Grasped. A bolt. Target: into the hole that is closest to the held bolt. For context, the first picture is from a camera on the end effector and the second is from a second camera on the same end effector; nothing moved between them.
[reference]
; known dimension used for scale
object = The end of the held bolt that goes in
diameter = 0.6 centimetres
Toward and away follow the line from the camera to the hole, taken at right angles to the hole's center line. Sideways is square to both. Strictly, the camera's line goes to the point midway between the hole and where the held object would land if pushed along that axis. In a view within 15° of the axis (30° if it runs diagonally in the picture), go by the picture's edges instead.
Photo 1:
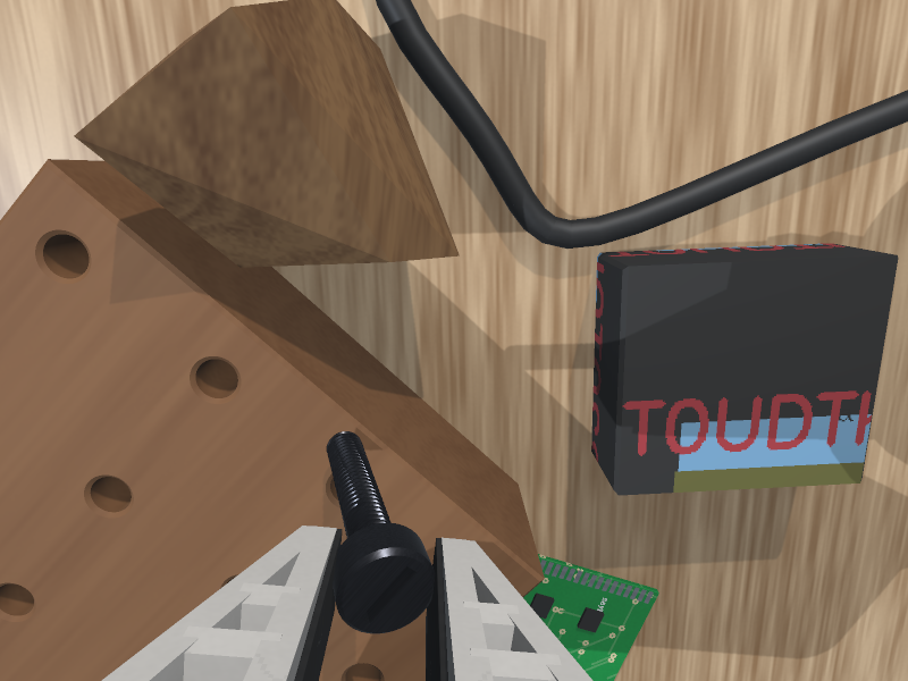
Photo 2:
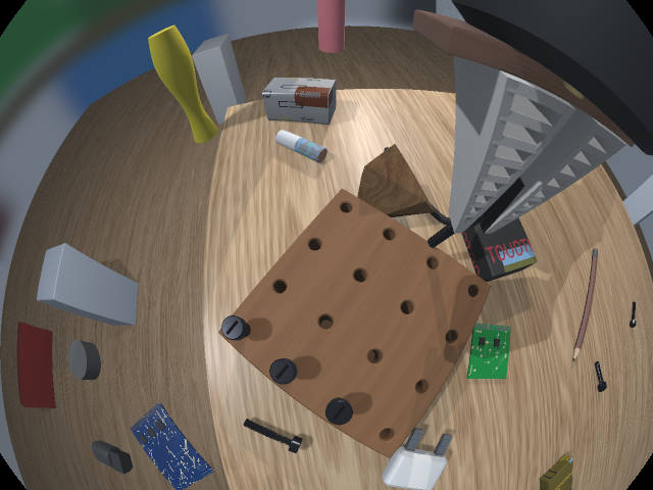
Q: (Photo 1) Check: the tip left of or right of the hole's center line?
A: Left

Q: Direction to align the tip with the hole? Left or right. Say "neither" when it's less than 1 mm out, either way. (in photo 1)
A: Right

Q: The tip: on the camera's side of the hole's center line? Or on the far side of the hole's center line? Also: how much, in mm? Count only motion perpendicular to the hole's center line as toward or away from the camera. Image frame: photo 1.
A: 9.7 mm to the camera's side

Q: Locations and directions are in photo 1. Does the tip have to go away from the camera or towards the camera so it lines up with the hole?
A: Away
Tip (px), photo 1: (344, 446)
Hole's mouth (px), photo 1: (349, 489)
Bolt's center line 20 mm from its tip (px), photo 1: (364, 513)
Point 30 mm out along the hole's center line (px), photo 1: (319, 606)
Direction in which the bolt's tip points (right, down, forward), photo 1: [-0.30, -0.29, 0.91]
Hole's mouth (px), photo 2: (433, 262)
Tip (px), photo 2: (431, 243)
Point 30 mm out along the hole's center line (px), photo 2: (457, 239)
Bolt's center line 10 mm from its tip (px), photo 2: (442, 235)
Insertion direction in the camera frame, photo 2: [0.02, 0.41, 0.91]
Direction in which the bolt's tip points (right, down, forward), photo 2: [-0.25, 0.40, 0.88]
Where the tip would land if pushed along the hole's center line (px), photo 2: (428, 246)
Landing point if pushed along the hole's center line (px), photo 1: (347, 436)
